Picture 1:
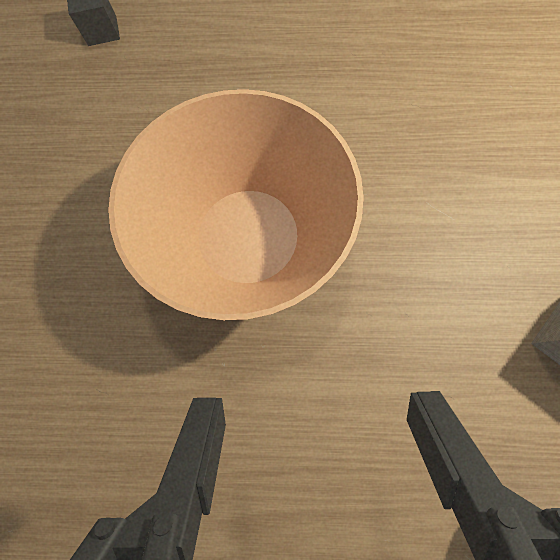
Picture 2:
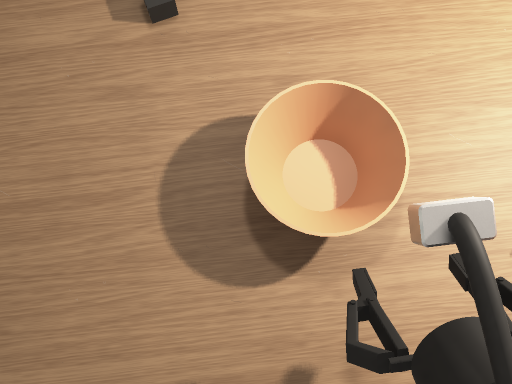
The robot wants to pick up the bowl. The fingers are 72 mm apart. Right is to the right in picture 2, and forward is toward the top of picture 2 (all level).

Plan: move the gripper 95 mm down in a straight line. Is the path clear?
Yes.
